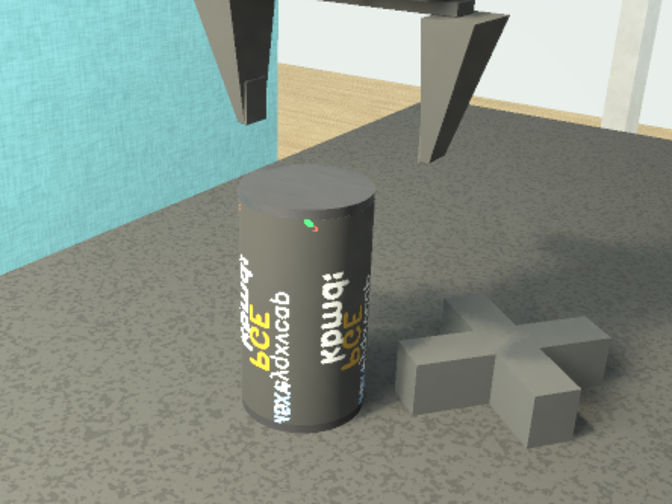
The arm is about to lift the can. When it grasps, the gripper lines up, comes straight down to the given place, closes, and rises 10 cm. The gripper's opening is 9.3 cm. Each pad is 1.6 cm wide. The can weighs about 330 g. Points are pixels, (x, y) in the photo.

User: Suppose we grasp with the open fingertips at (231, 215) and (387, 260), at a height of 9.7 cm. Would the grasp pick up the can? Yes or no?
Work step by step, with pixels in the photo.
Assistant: Way in: clear.
The fingers overlap it by 2.5 cm from their tips.
Width at the pads: 6.5 cm
Once gripped, the pads press on it head-on.
Weight: about 330 g
Center of mass: (304, 297), 0.3 cm horizontally from the middle of where it's gripped
The pads can hold that.
Answer: Yes
